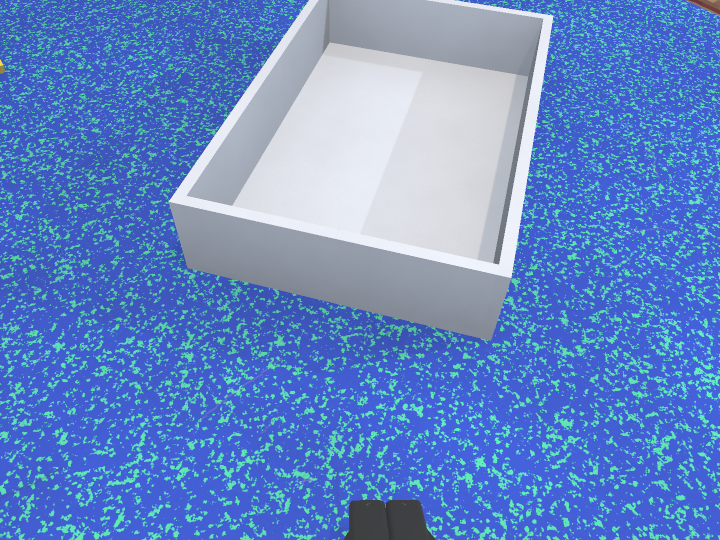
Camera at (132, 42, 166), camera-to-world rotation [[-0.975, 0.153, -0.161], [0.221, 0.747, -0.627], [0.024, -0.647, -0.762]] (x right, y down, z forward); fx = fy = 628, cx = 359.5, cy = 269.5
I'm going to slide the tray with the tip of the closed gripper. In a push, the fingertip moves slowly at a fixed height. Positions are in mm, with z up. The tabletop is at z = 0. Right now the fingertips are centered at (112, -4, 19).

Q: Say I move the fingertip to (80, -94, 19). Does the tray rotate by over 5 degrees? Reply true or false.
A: false

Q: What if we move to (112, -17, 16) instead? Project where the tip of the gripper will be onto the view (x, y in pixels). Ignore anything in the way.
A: (371, 470)

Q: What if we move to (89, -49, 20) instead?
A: (424, 340)

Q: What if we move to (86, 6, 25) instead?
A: (512, 528)
